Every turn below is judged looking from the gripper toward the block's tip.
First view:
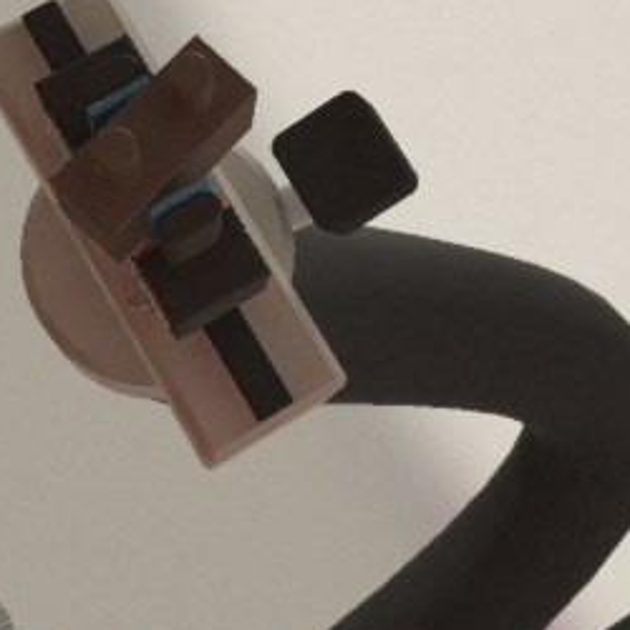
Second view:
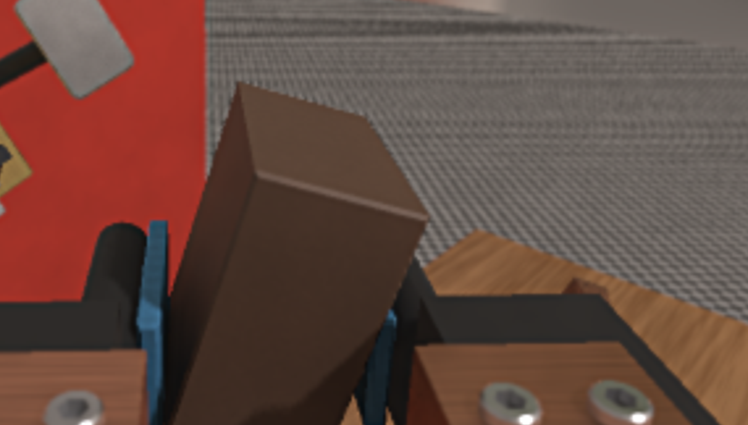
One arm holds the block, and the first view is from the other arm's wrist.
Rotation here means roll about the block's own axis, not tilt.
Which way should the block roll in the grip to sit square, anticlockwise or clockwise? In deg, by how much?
anticlockwise, 16°
